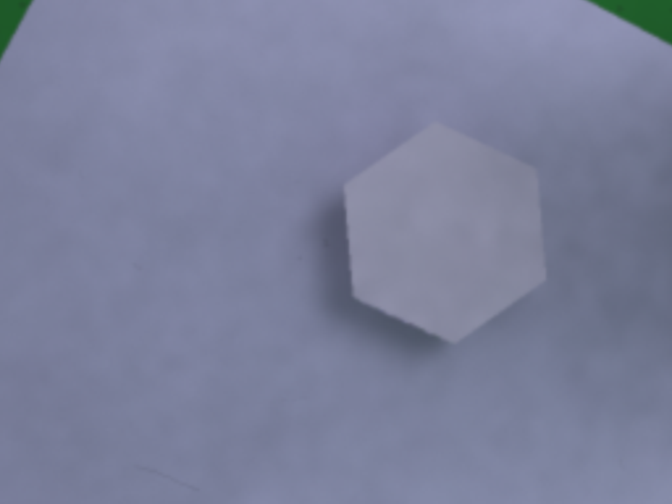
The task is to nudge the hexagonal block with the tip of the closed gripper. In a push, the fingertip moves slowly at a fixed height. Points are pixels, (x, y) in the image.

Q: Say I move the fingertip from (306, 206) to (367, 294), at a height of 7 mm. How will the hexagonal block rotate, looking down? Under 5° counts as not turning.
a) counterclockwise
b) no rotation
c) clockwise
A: a
